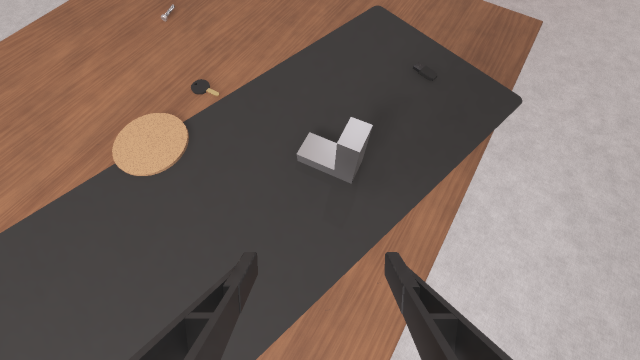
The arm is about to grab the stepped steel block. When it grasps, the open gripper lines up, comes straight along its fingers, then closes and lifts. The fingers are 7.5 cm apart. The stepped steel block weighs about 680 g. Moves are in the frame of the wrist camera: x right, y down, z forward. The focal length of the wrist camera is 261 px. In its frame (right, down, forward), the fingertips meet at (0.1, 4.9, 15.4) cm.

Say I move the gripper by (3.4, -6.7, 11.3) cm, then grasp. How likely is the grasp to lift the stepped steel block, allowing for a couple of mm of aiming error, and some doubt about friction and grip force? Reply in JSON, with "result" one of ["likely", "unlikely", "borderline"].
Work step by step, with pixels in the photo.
Open fingertips: (316, 162) and (390, 162)
Their height above the table: 4.9 cm
Way in: clear.
The fingers overlap it by 1.2 cm from their tips.
They meet a corner or a slope.
That's too steep for friction to hold.
Answer: {"result": "unlikely"}

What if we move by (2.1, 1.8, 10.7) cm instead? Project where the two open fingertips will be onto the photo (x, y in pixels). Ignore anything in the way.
(304, 247) and (379, 247)

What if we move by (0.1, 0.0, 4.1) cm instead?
(271, 245) and (371, 246)
